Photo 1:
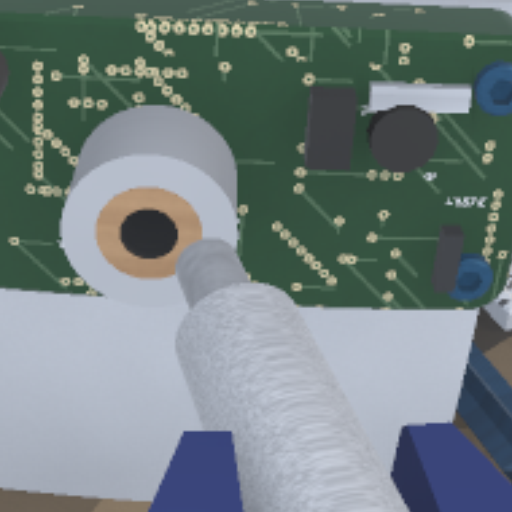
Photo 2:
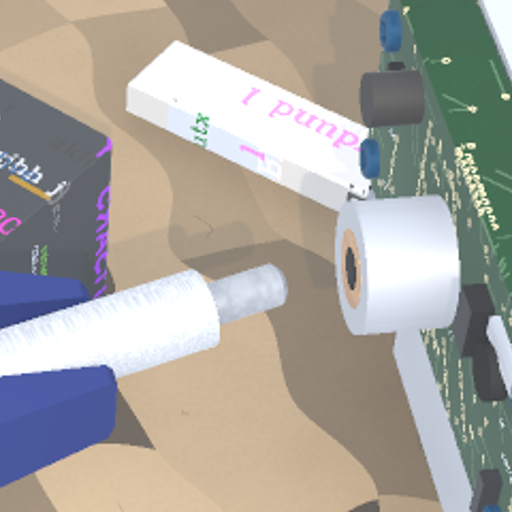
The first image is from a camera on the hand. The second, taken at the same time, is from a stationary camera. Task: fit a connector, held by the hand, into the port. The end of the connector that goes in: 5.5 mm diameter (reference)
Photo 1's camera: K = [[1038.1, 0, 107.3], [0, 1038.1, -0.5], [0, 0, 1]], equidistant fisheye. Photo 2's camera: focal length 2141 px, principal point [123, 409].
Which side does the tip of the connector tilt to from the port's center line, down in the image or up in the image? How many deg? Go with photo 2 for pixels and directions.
Up, 12°
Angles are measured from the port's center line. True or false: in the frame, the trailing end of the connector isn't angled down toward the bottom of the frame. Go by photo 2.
False
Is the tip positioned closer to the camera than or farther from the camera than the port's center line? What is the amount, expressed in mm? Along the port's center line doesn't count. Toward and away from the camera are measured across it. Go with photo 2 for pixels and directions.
Closer, 6.7 mm
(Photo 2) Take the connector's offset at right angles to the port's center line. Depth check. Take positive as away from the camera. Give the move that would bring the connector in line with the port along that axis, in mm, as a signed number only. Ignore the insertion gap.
+6.7
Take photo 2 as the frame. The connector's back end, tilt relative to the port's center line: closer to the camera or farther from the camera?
Closer
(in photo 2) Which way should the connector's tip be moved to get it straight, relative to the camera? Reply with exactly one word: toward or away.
toward
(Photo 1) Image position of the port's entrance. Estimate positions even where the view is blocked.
[148, 234]
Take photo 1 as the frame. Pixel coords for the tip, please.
[203, 259]
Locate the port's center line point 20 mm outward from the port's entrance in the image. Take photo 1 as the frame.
[131, 355]
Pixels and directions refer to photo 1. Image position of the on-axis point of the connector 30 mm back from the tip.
[316, 507]
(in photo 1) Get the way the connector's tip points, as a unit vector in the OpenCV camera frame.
[-0.17, -0.33, 0.93]
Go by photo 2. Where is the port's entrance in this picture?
[351, 268]
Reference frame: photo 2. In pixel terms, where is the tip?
[281, 282]
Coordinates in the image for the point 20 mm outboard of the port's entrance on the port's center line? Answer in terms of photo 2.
[200, 280]
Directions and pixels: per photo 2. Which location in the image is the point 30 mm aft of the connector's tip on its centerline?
[62, 352]
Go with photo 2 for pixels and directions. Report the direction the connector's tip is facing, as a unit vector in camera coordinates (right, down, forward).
[0.91, -0.30, 0.27]
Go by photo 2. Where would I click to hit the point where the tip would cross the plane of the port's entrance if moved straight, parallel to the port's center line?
[363, 275]
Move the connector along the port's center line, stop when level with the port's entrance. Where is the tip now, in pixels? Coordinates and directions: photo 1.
[206, 201]
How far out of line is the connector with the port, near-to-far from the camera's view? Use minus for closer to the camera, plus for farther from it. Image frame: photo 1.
-4.2 mm
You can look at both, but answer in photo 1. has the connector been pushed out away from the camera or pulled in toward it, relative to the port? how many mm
pulled in toward the camera, 4.2 mm
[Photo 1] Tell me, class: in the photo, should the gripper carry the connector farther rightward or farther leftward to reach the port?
It should carry it farther leftward.
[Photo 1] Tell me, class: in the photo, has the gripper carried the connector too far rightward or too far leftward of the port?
It has carried it too far rightward.
